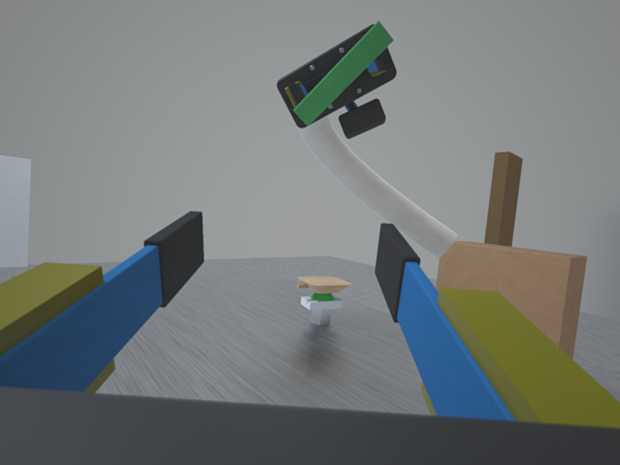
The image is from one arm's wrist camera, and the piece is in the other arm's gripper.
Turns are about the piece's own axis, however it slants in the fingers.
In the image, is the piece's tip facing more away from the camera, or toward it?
Toward
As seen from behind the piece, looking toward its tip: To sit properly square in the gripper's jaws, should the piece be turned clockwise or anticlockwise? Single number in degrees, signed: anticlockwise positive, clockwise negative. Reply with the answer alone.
16
